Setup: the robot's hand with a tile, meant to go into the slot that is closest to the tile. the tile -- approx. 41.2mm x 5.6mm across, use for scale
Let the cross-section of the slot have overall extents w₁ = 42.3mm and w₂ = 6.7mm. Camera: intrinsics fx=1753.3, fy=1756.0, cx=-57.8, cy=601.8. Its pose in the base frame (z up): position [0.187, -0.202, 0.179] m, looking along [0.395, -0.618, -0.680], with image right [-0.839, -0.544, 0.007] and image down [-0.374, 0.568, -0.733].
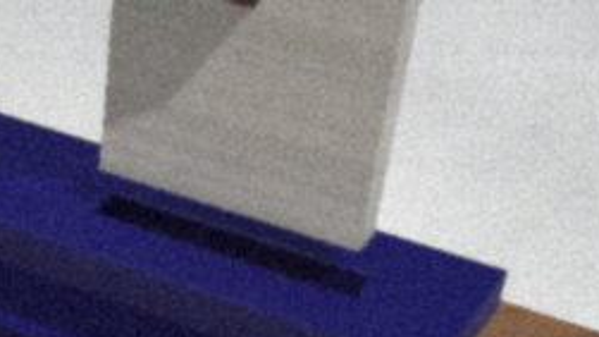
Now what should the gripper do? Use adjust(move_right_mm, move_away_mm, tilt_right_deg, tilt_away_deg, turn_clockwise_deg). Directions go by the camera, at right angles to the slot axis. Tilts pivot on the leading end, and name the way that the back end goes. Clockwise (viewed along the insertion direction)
adjust(0.1, 0.3, 0, 0, 0)
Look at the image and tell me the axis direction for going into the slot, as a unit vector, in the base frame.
[0.00, 0.00, -1.00]
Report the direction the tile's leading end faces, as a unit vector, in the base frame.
[0.00, 0.00, -1.00]
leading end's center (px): (233, 201)
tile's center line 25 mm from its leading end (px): (255, 36)
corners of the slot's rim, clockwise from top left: (92, 210), (114, 191), (371, 274), (353, 296)
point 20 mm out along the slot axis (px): (245, 116)
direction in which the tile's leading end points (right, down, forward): [-0.01, 0.73, 0.68]
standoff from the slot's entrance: 7 mm
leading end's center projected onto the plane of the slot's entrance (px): (227, 242)
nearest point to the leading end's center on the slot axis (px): (234, 200)
